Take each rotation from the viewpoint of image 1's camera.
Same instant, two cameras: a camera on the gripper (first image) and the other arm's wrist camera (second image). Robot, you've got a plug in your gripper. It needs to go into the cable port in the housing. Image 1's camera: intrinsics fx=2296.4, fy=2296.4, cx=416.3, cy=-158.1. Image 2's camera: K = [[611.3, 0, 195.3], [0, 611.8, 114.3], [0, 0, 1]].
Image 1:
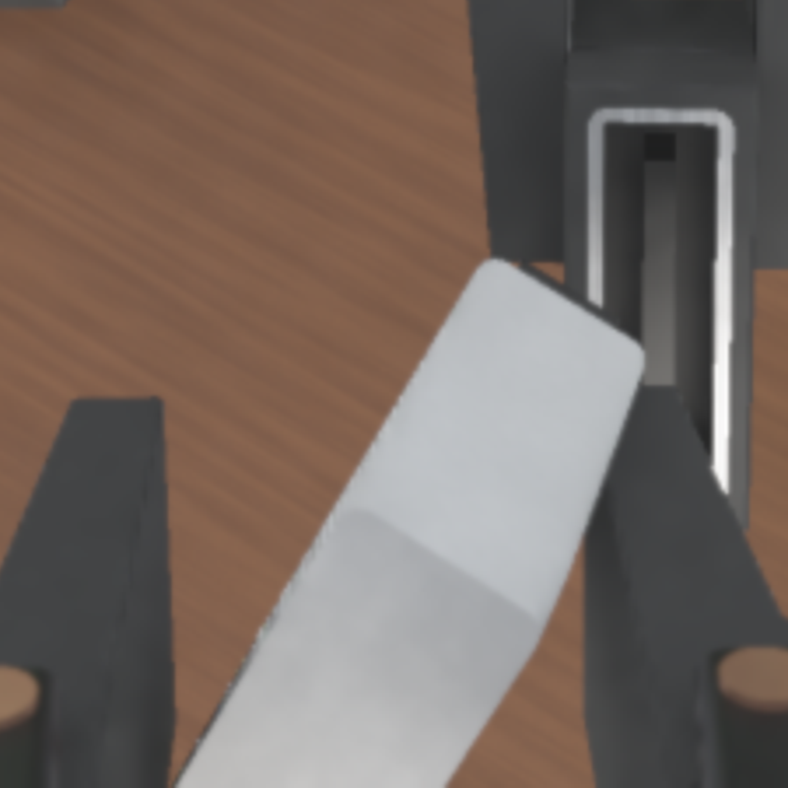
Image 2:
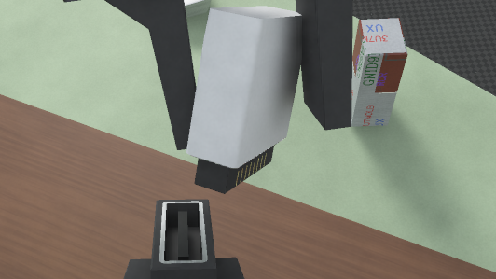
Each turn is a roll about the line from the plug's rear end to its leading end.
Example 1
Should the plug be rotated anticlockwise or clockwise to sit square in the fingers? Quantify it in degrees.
29° anticlockwise

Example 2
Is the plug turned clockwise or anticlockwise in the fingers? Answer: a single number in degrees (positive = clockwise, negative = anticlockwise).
29
